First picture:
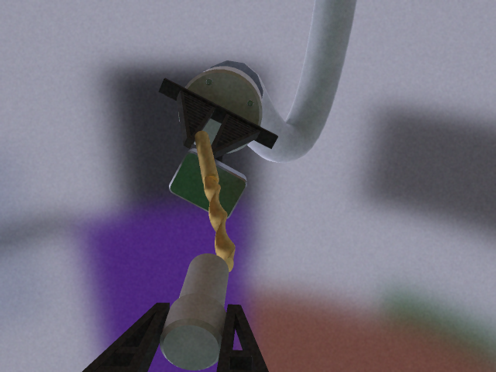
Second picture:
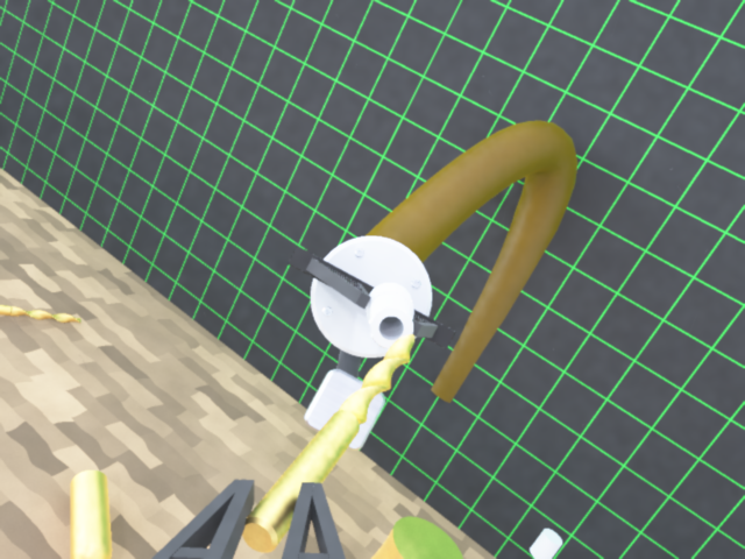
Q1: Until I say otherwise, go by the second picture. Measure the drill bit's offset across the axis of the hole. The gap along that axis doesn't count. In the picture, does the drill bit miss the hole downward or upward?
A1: It misses downward in the picture.
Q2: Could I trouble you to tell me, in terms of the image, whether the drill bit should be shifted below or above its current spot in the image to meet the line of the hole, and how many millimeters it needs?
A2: Above, 4.8 mm
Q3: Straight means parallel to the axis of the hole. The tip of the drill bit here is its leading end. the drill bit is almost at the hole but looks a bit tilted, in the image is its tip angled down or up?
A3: its tip is angled up.
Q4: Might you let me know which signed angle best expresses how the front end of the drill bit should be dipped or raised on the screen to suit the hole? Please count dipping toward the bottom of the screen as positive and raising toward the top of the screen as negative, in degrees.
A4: +7.3°
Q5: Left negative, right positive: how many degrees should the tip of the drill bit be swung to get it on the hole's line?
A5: -19.2°
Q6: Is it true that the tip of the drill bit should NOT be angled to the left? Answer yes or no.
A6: no
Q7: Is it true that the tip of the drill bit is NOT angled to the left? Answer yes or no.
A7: yes
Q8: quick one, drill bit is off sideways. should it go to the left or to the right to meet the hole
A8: to the left
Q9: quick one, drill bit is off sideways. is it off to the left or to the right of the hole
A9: to the right
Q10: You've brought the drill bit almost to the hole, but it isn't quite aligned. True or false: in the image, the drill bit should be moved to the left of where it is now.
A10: True
